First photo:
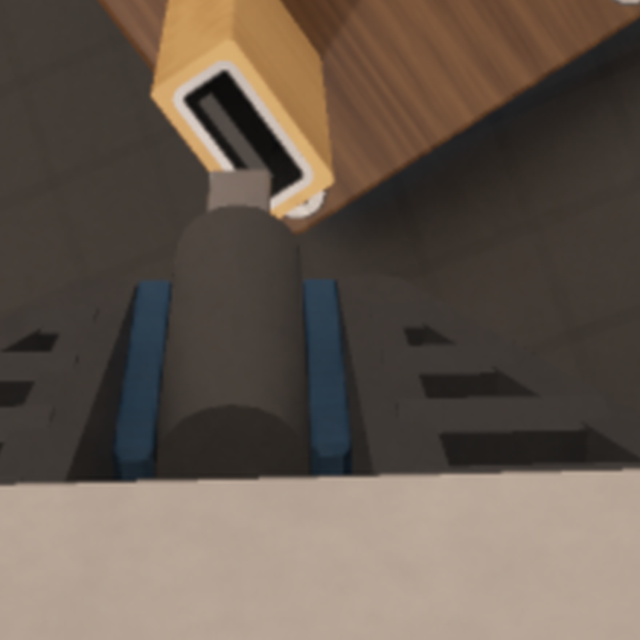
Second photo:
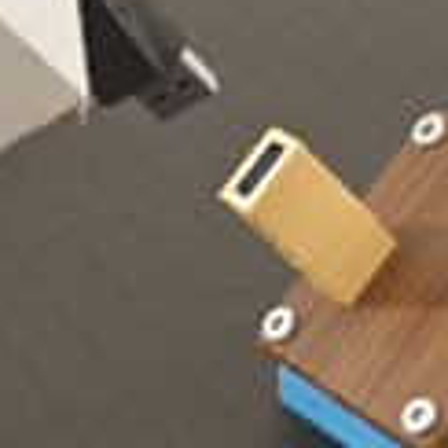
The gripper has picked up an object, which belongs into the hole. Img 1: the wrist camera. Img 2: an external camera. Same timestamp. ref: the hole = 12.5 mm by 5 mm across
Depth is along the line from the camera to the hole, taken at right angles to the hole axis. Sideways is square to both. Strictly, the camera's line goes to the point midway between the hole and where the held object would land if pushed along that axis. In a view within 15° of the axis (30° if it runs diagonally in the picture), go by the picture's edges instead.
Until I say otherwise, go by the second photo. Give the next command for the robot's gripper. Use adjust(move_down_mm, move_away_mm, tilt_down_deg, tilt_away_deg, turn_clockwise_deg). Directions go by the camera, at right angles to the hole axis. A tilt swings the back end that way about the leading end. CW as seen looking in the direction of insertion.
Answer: adjust(0.0, 0.0, 0, 0, -34)

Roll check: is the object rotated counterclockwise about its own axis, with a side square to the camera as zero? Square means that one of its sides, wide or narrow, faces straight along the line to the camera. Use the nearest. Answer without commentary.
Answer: No
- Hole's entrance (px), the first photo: [244, 137]
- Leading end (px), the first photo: [241, 241]
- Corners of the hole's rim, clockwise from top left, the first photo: [179, 97], [226, 66], [307, 176], [262, 205]
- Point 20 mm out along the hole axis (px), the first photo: [242, 224]
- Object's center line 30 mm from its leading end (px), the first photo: [236, 438]
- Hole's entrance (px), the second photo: [259, 169]
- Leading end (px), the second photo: [188, 99]
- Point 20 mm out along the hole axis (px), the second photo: [199, 110]
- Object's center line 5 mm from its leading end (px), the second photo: [172, 84]
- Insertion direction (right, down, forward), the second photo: [0.48, 0.46, 0.74]
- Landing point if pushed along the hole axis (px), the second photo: [259, 169]
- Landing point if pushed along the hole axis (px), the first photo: [244, 137]
